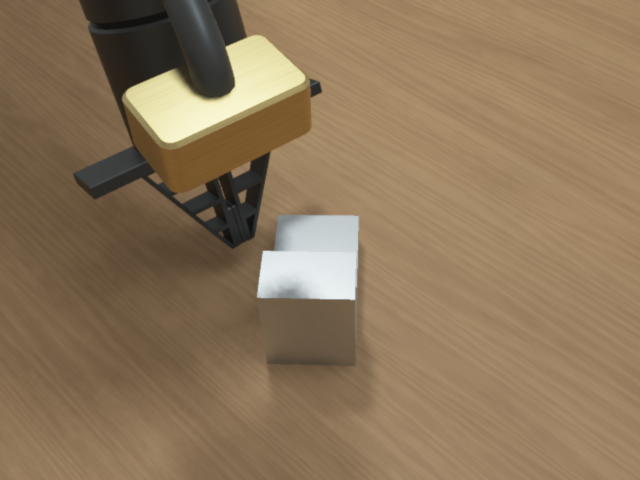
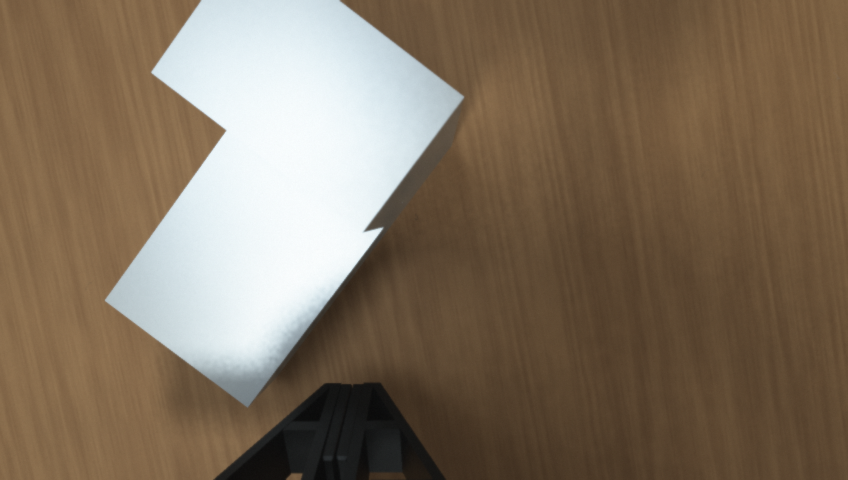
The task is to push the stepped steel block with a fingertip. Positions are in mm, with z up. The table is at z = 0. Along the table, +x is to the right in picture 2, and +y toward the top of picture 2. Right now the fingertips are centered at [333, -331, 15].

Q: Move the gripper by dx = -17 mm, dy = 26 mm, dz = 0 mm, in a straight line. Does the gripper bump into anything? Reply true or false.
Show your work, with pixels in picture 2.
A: Path of the gripper's tip: [354, 402] to [276, 287]
Height above the table: 15 mm to 15 mm
After 12 mm, a finger hits the stepped steel block at [295, 343].
Answer: true
